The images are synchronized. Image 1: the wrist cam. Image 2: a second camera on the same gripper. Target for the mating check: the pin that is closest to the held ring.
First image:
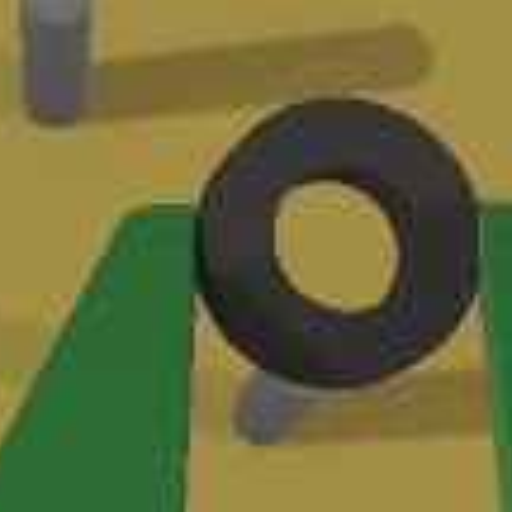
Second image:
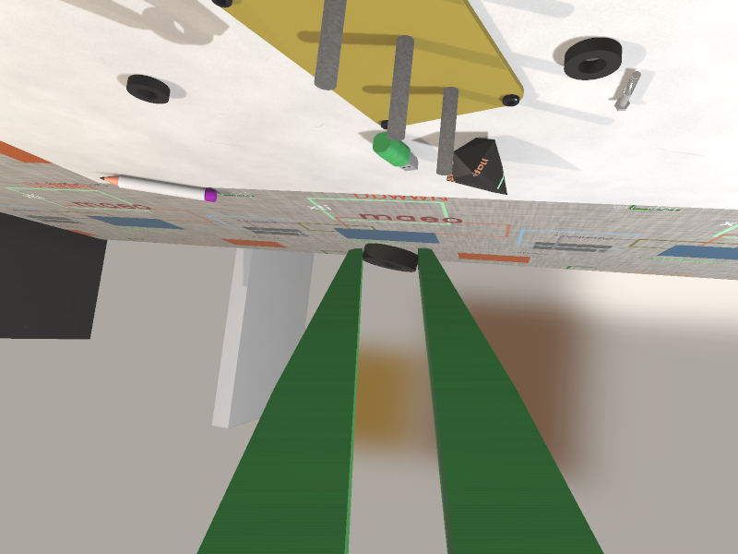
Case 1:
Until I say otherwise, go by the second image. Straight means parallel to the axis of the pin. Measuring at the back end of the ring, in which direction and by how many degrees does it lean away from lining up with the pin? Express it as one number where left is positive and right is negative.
+7°
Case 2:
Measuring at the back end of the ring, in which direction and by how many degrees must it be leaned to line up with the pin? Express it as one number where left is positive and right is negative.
-7°
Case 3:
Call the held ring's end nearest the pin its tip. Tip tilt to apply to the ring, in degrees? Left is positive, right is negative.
+7°
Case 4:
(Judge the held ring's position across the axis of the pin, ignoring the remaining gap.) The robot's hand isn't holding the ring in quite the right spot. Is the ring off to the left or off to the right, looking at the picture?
It's off to the right.
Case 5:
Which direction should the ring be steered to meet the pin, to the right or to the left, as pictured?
It should be steered to the left.
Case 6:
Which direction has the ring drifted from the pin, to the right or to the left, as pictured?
It has drifted to the right.
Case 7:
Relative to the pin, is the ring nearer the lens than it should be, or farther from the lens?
Farther
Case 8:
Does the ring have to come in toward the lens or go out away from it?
in
